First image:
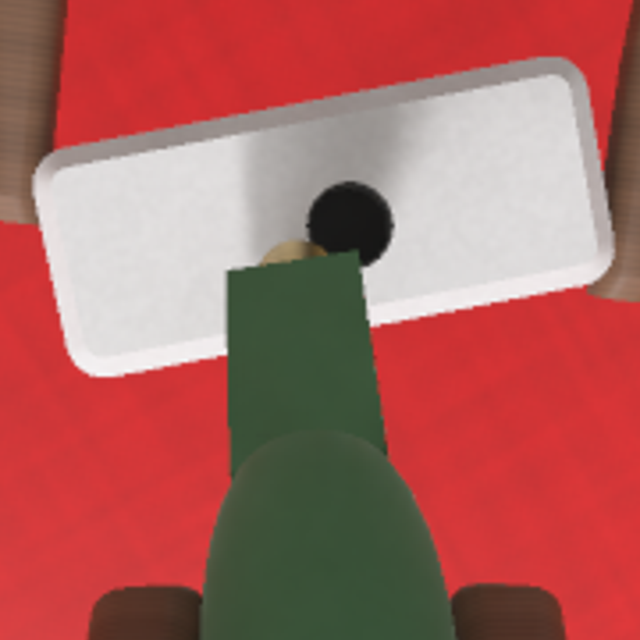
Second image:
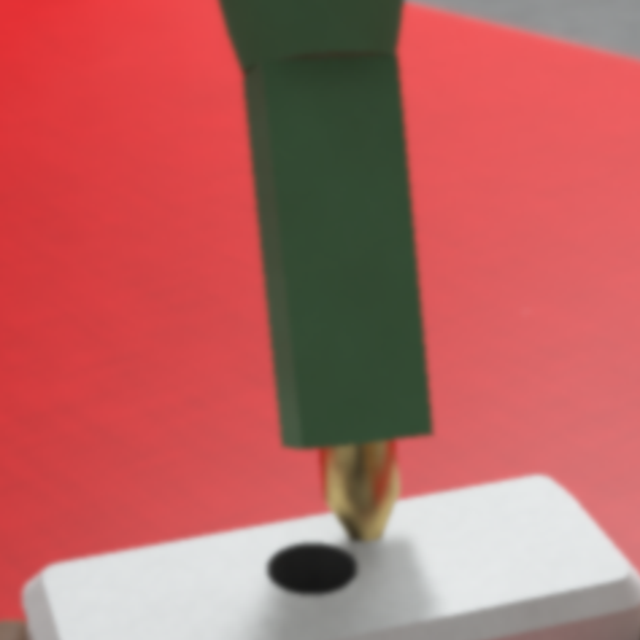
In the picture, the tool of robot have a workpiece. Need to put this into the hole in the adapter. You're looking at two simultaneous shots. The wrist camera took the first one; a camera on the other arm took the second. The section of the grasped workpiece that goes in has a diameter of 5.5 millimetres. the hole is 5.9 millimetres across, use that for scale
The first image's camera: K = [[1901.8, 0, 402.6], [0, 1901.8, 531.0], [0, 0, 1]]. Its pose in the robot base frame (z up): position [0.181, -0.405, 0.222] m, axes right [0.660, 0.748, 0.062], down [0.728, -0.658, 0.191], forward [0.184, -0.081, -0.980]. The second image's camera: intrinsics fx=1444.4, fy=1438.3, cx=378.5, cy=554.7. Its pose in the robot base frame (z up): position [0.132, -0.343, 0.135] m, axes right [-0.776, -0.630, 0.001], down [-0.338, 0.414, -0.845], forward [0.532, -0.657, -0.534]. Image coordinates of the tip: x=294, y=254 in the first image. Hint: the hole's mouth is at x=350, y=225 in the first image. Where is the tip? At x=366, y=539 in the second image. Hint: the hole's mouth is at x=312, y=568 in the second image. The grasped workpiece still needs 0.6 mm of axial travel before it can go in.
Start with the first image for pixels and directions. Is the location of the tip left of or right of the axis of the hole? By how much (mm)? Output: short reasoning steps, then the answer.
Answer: Tip at x=294, y=254, hole at x=350, y=225
Gap along the axis ≈ 0.6 mm
Pushed straight in, it lands at x=294, y=254
Its miss has a component of 55.9 px left
Scale that way ≈ 13.74 px/mm
Offset = 55.9 / 13.74 = 4.1 mm
Final answer: 4.1 mm left

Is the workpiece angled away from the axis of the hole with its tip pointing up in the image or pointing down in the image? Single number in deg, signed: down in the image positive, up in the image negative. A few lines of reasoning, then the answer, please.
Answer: Tip at x=294, y=254
30 mm back along its center line: x=314, y=485
If it were straight, that would be at x=292, y=249
The difference has a component of 239.2 px down in the image
At about 17.18 px/mm, that's 239.2 / 17.18 = 13.9 mm
Its tail end leans asin(13.9 / 30) = 28° that way, so its tip points up in the image
Final answer: -28

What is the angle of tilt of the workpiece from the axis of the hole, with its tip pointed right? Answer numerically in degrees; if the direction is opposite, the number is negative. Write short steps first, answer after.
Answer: Tip at x=294, y=254
30 mm back along its center line: x=314, y=485
If it were straight, that would be at x=292, y=249
The difference has a component of 20.8 px right
At about 17.16 px/mm, that's 20.8 / 17.16 = 1.2 mm
Its tail end leans asin(1.2 / 30) = 2° that way, so its tip points left
Final answer: -2

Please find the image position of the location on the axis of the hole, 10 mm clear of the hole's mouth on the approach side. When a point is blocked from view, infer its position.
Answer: x=353, y=222

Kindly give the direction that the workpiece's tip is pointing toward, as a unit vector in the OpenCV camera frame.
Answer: [-0.09, -0.58, 0.81]

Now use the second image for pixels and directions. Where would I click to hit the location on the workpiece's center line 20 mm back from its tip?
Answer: x=337, y=249

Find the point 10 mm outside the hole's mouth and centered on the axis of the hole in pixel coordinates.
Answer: x=311, y=442

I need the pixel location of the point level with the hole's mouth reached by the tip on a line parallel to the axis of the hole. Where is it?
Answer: x=366, y=546
